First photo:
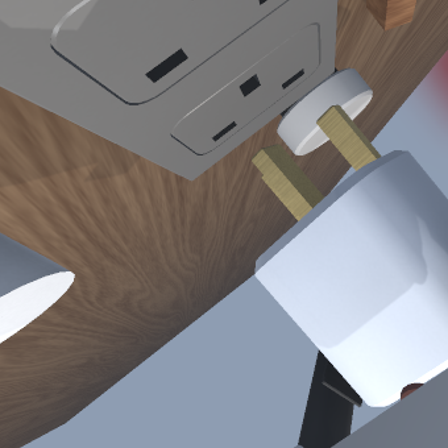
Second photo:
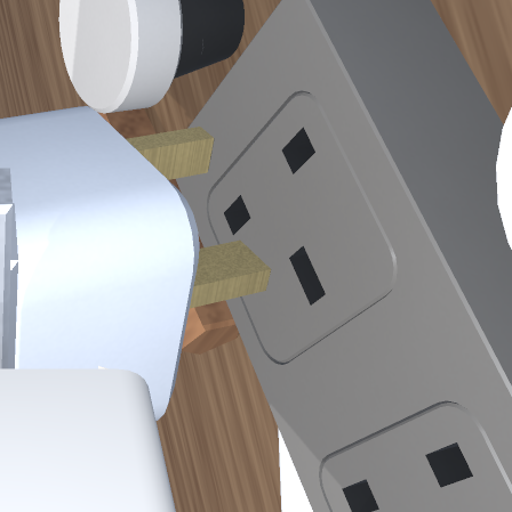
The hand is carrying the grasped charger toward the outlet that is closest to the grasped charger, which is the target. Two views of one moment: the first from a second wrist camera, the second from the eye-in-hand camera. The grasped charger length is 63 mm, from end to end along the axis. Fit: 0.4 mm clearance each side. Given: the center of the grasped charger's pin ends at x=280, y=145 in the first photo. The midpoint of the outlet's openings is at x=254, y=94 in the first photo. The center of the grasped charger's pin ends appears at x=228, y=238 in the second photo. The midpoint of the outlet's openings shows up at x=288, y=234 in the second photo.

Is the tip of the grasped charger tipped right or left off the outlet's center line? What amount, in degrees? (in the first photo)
0 degrees
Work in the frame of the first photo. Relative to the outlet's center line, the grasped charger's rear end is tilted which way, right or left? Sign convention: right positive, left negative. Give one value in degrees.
0
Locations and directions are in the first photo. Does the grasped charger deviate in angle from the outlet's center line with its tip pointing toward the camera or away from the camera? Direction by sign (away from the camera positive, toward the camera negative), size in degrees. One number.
1
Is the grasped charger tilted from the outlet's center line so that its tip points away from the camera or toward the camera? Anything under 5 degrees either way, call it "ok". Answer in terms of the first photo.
ok
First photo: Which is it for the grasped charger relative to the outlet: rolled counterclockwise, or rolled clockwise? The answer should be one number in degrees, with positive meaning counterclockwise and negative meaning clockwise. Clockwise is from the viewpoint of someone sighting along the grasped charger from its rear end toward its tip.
30
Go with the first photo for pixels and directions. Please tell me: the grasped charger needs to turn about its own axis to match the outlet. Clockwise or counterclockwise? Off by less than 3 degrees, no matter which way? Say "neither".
clockwise
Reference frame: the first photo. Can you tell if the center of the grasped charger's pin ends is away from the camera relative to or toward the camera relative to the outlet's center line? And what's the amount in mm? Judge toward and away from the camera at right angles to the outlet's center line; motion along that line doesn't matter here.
0.0 mm
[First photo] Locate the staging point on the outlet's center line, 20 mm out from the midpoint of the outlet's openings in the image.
x=309, y=161
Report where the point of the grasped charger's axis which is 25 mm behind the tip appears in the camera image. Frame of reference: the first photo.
x=347, y=226
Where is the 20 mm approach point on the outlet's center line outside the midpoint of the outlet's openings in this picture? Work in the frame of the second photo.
x=181, y=254
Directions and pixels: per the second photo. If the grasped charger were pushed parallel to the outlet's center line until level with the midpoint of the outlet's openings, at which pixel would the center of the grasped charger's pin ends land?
x=297, y=225
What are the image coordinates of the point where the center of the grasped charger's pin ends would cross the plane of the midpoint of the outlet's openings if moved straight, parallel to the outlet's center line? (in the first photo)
x=244, y=102
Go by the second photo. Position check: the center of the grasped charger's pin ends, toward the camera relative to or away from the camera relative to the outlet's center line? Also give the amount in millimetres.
2.8 mm toward
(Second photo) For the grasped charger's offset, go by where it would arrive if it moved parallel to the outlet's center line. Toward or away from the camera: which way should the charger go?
Away from the camera
